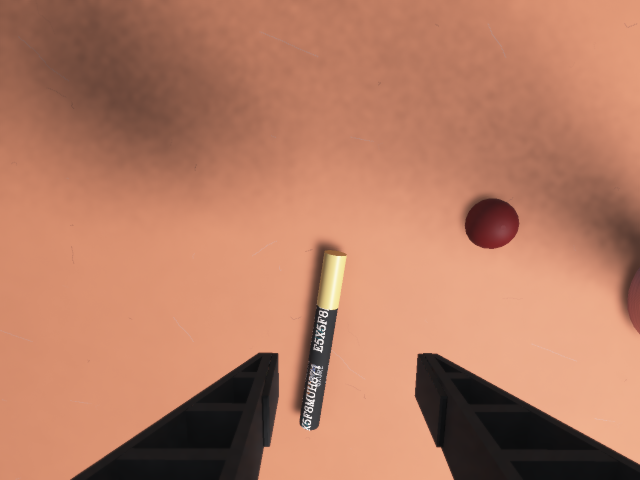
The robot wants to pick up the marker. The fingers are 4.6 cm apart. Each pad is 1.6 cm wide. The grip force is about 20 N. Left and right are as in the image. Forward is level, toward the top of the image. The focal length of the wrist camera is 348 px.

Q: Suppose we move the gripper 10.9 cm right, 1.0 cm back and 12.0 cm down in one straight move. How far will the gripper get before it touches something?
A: All the way

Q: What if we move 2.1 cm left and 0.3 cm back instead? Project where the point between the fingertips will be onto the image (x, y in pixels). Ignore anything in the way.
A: [286, 383]

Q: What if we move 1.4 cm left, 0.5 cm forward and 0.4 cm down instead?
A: [307, 354]
